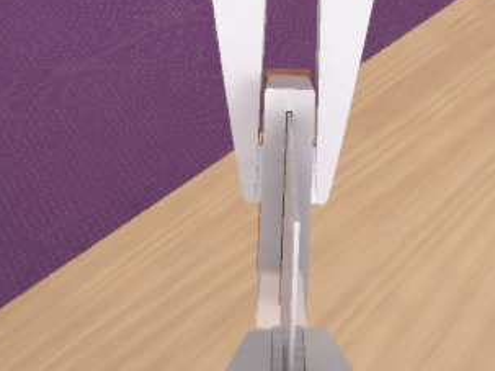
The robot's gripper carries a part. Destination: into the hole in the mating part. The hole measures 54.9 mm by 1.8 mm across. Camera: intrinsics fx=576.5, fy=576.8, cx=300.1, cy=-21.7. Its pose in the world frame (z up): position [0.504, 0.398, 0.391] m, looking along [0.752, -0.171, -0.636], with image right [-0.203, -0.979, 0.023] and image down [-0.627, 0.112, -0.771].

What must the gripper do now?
It's lined up and straight, so slide it straight in.
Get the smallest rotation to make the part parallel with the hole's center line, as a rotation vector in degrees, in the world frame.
[0, 0, 0]
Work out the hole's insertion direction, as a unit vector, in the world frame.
[0.72, -0.14, -0.68]
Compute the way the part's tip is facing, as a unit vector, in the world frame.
[0.72, -0.13, -0.68]
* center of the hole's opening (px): [285, 207]
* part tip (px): [285, 207]
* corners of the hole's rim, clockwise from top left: [286, 113], [292, 113], [285, 303], [278, 303]
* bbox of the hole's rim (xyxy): [278, 113, 292, 303]
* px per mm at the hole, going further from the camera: 3.5
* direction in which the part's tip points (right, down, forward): [-0.03, 0.05, 1.00]
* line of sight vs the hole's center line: 19°
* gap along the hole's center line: 0 mm
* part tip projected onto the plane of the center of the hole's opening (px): [285, 207]
